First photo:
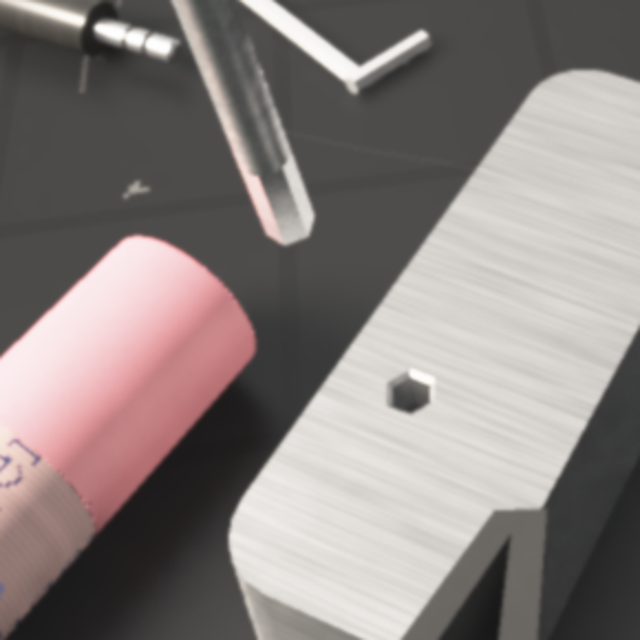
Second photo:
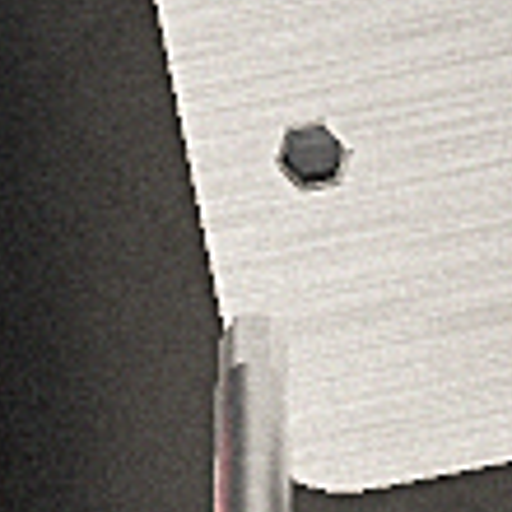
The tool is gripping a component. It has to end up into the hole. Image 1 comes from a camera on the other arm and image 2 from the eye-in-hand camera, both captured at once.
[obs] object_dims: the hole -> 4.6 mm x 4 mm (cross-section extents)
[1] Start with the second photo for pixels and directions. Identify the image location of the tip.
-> (253, 340)
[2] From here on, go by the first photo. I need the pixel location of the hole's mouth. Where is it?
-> (410, 392)
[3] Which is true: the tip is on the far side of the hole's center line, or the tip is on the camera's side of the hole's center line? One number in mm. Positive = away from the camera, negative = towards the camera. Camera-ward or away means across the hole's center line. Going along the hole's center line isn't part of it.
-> -1.1
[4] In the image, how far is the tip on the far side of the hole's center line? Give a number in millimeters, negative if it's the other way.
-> -1.1
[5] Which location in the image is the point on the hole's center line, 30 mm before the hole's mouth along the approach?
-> (381, 194)
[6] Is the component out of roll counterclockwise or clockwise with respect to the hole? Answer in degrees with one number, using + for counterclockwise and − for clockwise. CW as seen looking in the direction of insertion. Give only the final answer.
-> -12
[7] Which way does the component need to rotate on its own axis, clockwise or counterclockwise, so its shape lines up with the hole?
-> counterclockwise
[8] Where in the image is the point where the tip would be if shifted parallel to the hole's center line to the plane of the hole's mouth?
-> (332, 419)
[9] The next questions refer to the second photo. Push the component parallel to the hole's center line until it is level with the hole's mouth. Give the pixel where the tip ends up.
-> (253, 254)
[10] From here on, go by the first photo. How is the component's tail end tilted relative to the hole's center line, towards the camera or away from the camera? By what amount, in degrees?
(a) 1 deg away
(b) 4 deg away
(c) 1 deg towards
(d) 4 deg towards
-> d
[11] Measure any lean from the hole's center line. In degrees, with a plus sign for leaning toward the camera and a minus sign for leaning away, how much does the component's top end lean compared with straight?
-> +4°
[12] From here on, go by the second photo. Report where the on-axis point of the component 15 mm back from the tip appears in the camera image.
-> (253, 423)
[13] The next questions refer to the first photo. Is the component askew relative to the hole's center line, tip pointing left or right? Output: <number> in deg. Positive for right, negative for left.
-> 5
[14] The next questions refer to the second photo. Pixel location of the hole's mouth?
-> (314, 156)
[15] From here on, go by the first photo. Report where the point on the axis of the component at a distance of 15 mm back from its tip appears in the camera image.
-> (249, 117)
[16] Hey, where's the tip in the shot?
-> (291, 226)
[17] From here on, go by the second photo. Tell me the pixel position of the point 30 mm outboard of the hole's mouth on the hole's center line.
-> (322, 231)
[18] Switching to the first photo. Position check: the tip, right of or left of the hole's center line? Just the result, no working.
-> left
